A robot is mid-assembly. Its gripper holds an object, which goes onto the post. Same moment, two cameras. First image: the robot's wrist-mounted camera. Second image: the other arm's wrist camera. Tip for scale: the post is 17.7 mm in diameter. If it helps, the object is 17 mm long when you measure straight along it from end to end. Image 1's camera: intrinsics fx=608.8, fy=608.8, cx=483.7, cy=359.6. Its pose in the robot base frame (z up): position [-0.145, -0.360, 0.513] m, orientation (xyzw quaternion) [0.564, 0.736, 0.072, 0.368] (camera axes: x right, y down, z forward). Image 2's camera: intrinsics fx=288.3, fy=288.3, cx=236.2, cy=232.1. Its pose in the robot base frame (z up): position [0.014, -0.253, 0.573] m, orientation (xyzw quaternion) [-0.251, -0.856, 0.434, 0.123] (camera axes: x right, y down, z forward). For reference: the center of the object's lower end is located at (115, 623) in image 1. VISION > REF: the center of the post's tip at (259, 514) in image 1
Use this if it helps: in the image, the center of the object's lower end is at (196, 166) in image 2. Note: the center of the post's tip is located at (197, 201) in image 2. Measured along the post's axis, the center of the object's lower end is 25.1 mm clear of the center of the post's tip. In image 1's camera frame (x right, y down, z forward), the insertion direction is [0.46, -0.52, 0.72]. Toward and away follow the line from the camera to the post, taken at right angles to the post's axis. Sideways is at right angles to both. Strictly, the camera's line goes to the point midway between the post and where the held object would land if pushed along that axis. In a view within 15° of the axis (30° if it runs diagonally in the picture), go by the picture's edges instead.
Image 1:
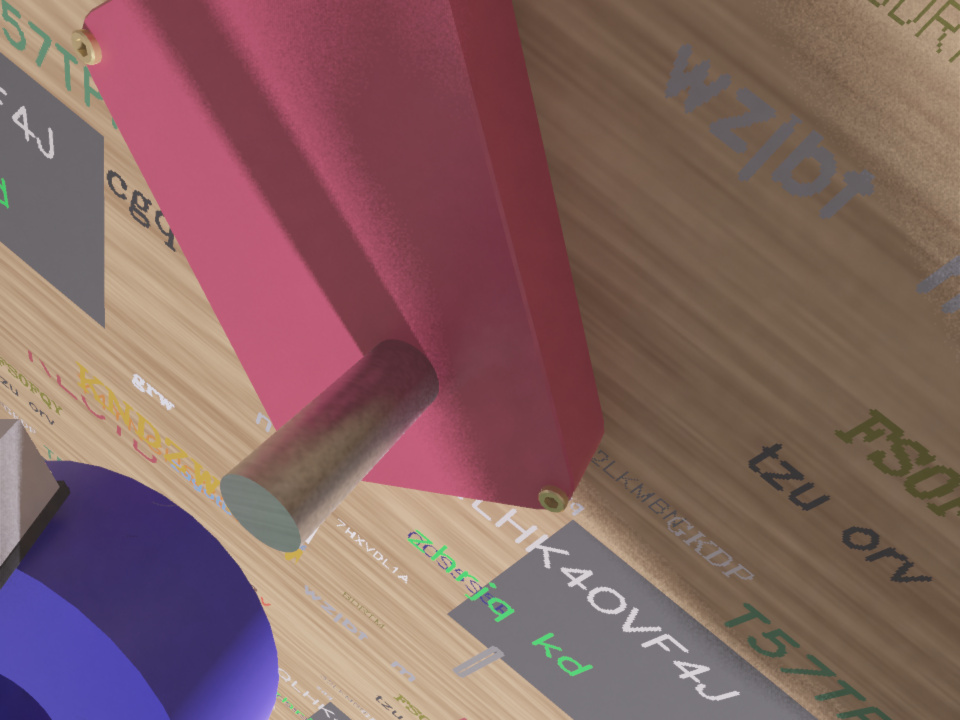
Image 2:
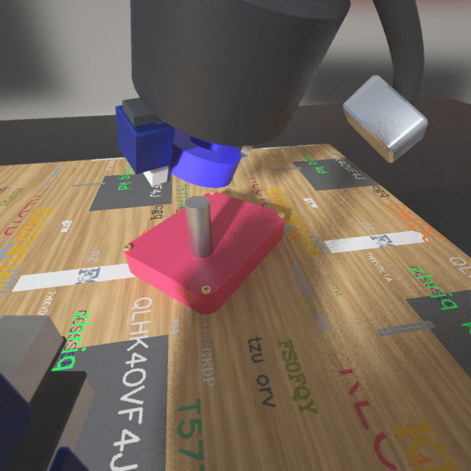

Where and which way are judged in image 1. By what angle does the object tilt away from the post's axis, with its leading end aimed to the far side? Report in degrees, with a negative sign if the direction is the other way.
22

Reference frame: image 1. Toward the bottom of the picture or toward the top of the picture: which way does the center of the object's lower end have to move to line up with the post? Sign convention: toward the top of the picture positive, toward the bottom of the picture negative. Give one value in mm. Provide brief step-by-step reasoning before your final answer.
Leading end at (115, 623), post at (259, 514)
Gap along the axis ≈ 25.1 mm
Pushed straight on, it lands at (248, 499)
Its miss has a component of 18.7 px toward the top of the picture
Scale that way ≈ 5.94 px/mm
Offset = 18.7 / 5.94 = 3.1 mm
So: -3.1

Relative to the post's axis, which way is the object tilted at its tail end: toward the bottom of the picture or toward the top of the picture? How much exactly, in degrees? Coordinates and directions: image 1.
0 deg
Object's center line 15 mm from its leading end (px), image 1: (13, 714)
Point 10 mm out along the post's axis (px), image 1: (213, 558)
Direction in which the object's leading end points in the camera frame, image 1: [0.22, -0.31, 0.93]
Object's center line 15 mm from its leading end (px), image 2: (203, 145)
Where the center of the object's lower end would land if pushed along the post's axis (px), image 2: (199, 199)
